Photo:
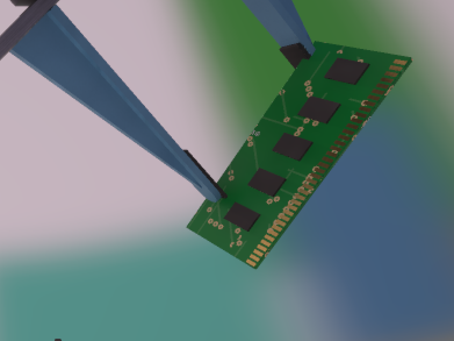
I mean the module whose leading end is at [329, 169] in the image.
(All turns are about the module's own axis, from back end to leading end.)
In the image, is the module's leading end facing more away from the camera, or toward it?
Toward
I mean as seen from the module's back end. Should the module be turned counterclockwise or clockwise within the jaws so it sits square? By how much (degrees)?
19 degrees counterclockwise
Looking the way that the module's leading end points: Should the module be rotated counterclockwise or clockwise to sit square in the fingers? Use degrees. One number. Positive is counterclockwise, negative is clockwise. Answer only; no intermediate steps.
19
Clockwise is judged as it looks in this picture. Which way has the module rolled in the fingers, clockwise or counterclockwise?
Counterclockwise
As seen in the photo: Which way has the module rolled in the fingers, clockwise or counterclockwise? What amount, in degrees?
19 degrees counterclockwise
